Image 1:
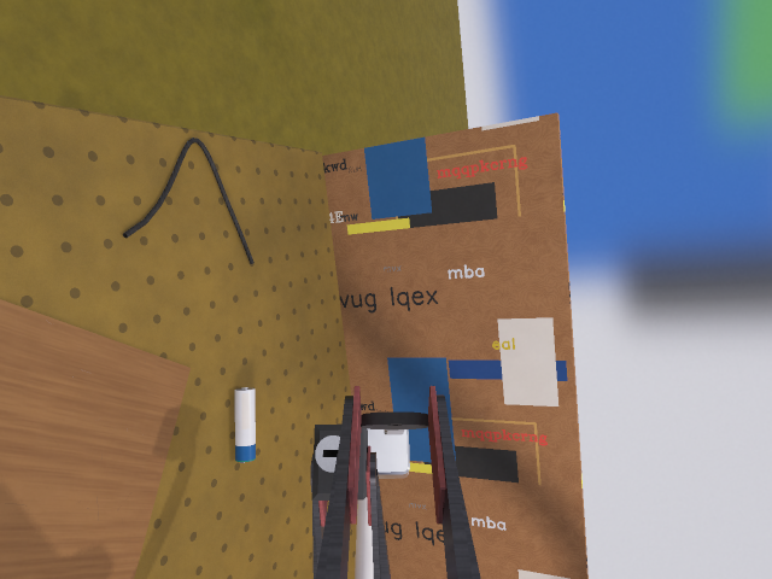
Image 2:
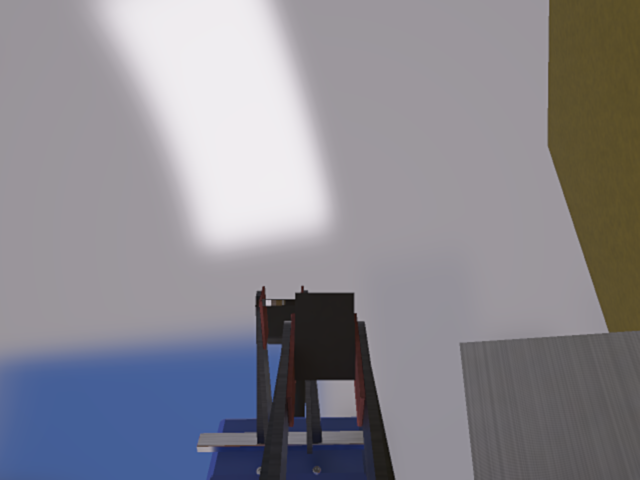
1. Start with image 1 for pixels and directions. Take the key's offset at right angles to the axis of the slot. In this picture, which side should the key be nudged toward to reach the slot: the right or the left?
It should be nudged toward the left.
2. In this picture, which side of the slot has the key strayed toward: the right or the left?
It has strayed toward the right.
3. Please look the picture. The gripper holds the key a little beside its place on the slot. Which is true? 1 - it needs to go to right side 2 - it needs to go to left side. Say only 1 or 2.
2
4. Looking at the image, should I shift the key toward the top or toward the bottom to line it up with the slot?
Shift it toward the bottom of the image.
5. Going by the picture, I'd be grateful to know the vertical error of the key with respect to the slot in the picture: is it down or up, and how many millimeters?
Up, 7 mm
